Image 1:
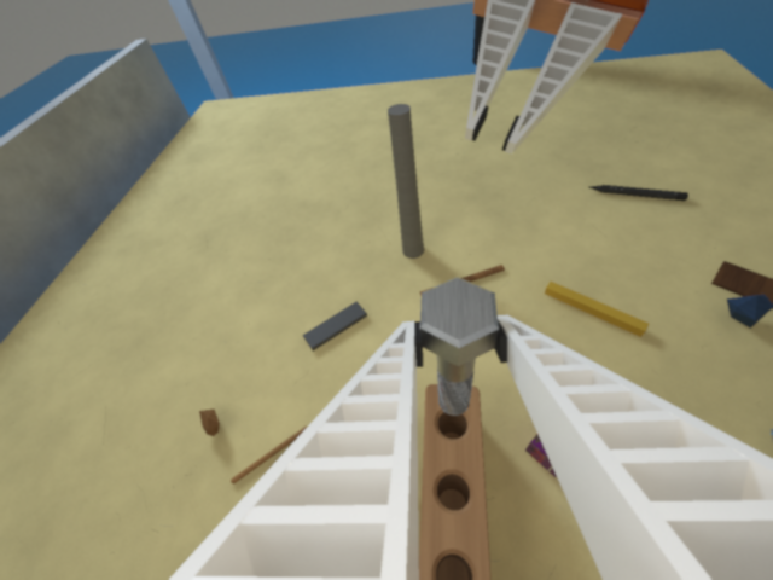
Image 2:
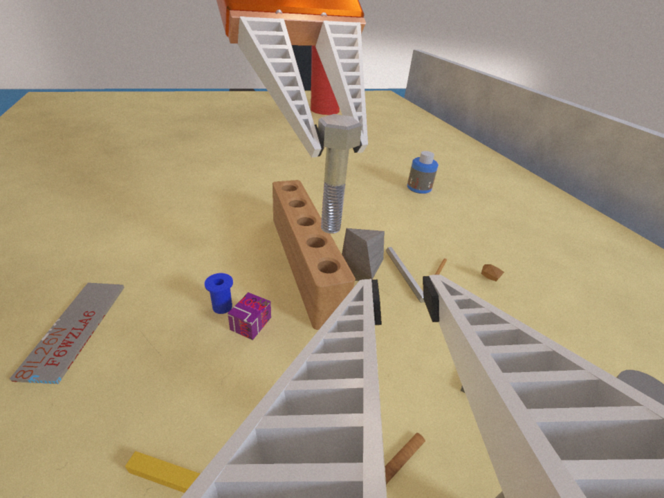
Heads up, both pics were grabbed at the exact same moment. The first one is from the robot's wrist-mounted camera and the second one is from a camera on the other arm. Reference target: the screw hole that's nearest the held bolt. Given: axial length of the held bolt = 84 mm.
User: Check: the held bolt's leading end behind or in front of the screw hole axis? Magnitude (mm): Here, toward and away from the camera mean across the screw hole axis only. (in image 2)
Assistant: 0 mm

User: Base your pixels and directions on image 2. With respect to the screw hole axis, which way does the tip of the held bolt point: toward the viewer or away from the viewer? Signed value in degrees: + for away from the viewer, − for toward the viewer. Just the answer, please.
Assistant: 0
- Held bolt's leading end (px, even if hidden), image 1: (454, 400)
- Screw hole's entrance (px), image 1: (452, 423)
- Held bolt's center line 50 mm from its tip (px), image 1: (456, 354)
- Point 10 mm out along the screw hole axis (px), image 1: (452, 417)
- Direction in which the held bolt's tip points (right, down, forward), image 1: [0.13, 0.61, 0.78]
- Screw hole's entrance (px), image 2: (327, 265)
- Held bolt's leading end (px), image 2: (330, 228)
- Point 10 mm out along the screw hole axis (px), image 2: (328, 255)
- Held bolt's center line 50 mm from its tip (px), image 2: (335, 168)
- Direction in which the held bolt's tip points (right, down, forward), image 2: [-0.08, 0.80, 0.60]
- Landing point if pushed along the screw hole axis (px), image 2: (327, 264)
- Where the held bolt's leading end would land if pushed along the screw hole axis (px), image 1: (452, 424)
